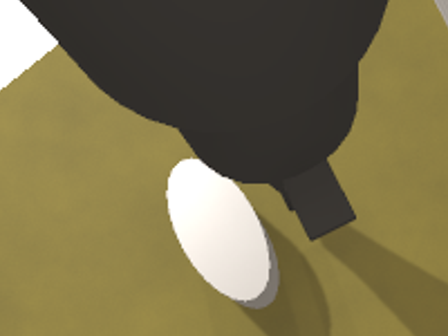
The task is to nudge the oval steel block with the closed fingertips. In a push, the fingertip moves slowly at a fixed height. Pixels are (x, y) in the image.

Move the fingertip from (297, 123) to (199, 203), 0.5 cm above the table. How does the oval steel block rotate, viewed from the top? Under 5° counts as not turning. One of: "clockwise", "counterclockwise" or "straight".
counterclockwise
